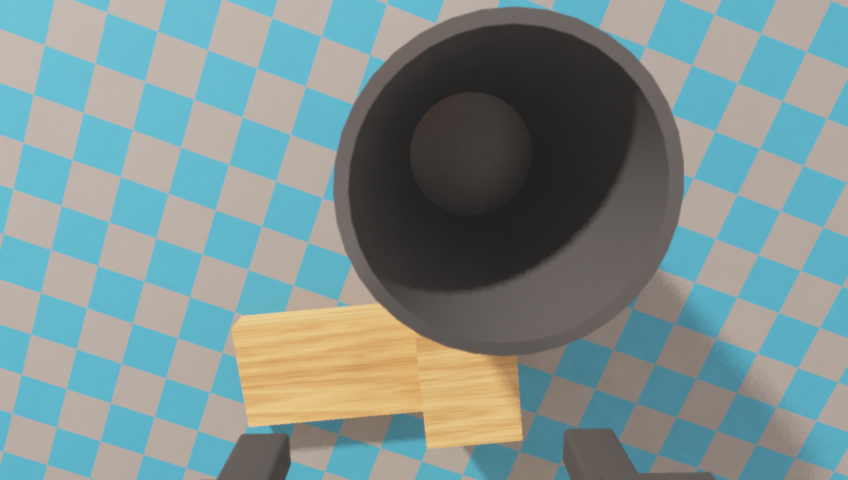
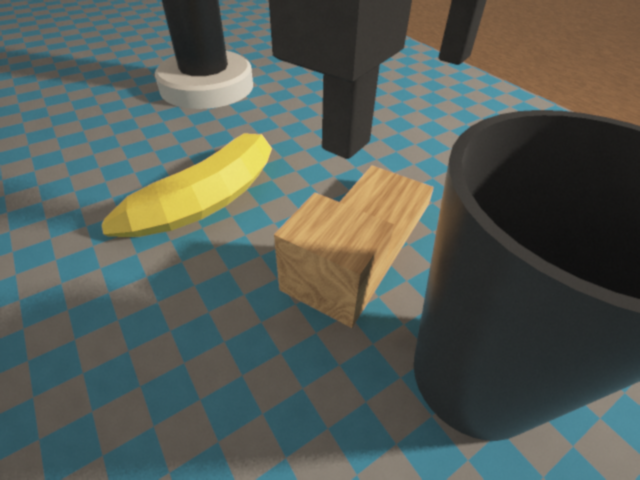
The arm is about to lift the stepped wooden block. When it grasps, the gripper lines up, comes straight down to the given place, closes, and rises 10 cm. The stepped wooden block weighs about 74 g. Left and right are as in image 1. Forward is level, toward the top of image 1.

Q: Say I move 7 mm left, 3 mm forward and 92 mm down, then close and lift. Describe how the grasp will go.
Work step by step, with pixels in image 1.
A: Open fingertips: (322, 315) and (494, 313)
Their height above the table: 17 mm
Way in: a finger hits the stepped wooden block at (514, 328).
Answer: A finger hits the stepped wooden block on the way in.
